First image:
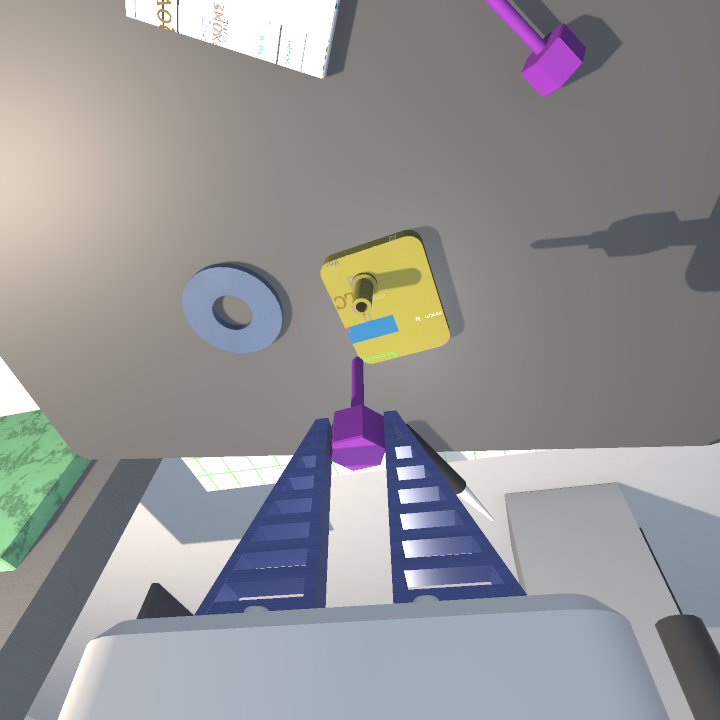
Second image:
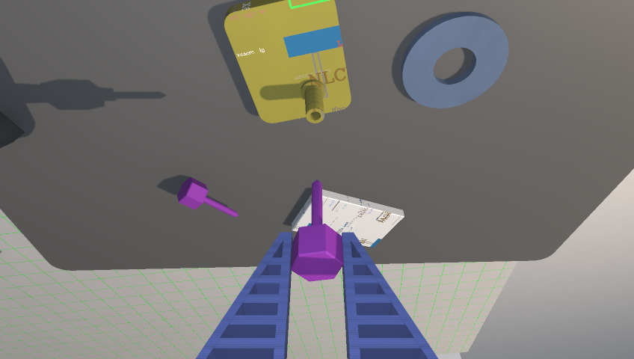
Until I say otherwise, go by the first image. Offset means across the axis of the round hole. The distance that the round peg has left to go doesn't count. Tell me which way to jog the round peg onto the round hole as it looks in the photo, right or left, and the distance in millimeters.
Left, 0.8 millimeters
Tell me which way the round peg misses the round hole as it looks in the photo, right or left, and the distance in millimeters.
Right, 0.8 millimeters
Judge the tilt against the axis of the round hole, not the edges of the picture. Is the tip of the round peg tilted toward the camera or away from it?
toward
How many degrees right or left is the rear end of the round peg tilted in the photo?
4° right.
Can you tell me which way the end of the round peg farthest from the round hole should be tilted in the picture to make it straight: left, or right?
Left
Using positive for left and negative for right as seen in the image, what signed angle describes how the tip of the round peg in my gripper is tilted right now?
4°
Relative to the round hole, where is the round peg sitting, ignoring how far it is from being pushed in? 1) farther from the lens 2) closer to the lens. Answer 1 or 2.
2
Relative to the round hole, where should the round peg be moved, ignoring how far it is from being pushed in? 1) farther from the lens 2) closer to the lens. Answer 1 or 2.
1
